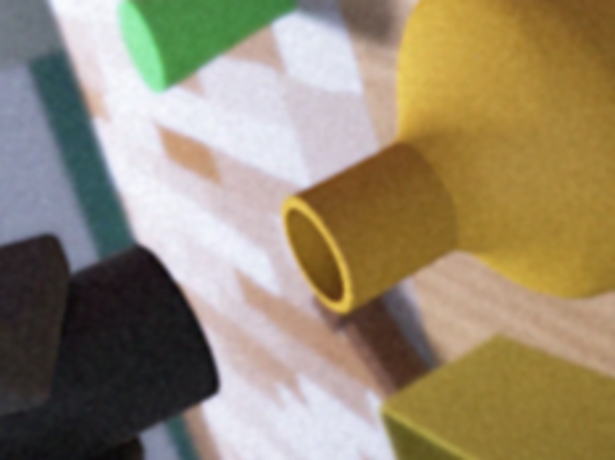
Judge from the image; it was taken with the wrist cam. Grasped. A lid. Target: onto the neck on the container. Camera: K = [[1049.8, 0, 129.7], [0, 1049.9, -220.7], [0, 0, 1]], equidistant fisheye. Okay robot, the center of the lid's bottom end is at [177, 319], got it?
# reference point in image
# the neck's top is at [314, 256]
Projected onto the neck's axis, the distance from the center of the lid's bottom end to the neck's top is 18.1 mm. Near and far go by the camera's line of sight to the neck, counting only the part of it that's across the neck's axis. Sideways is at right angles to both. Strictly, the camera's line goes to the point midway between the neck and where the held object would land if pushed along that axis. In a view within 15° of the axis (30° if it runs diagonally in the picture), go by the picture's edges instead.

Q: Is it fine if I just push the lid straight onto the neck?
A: Yes. It's lined up and straight, so push it straight on.
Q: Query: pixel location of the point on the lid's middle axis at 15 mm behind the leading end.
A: [58, 374]
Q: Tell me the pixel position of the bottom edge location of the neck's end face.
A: [344, 313]
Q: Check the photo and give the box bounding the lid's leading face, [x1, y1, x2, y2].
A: [135, 241, 222, 395]
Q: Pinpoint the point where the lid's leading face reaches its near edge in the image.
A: [195, 310]
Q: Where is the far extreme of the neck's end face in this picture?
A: [295, 265]
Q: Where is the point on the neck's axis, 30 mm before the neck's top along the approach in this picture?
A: [83, 364]
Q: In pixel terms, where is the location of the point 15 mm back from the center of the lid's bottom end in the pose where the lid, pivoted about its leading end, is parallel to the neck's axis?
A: [56, 372]
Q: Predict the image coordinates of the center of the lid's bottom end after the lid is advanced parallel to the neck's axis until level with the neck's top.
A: [312, 253]
